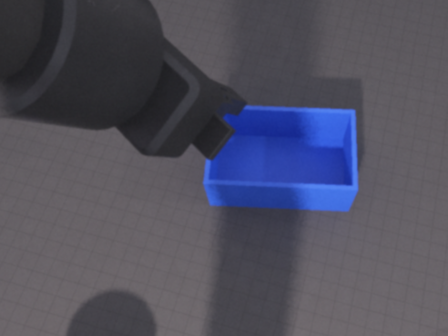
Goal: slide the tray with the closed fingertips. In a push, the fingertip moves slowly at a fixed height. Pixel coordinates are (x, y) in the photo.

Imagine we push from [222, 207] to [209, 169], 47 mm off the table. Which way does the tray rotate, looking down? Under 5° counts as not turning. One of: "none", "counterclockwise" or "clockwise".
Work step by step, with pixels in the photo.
In the photo, it goes mostly up.
The center of mass is at [281, 161]. Projected to the push's height, it's at [281, 149].
The push's line passes left of the center of mass.
Pushing up, left of the center of mass, turns it clockwise.
Answer: clockwise
